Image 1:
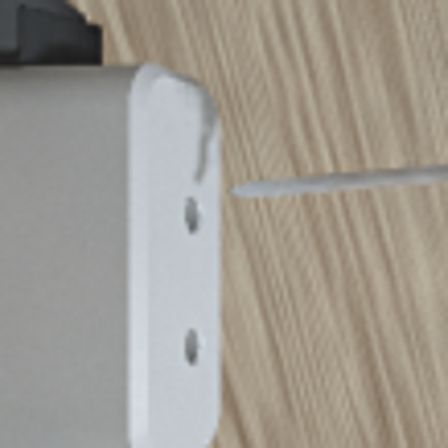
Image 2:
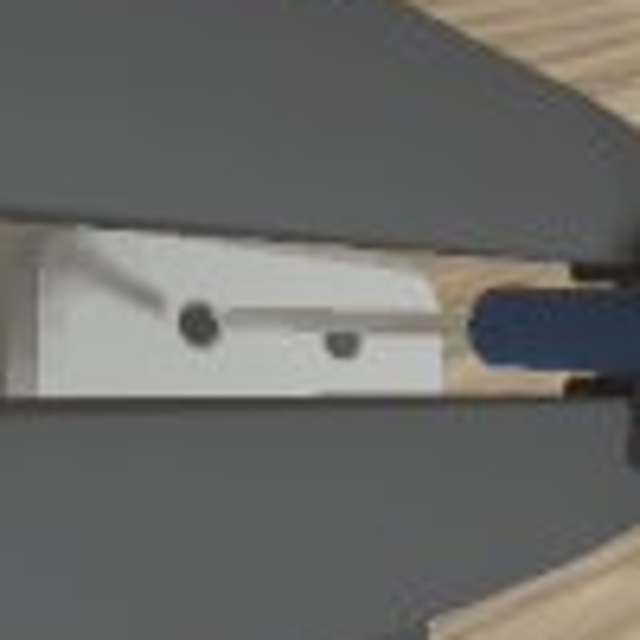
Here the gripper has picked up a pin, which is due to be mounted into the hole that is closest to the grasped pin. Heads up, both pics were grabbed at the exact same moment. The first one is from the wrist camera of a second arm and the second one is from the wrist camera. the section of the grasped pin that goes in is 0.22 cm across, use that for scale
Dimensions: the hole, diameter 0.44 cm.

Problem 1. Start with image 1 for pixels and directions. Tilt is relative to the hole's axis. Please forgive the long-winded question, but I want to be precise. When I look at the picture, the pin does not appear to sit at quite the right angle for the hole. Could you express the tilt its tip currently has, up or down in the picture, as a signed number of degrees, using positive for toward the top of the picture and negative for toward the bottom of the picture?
-4°
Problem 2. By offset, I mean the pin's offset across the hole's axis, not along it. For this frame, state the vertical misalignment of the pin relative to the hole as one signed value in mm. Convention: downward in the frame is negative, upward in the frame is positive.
+3 mm
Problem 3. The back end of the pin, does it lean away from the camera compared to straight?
No
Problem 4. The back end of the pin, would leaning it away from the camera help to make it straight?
Yes
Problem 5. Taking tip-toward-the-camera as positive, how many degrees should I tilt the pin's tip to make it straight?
8 degrees
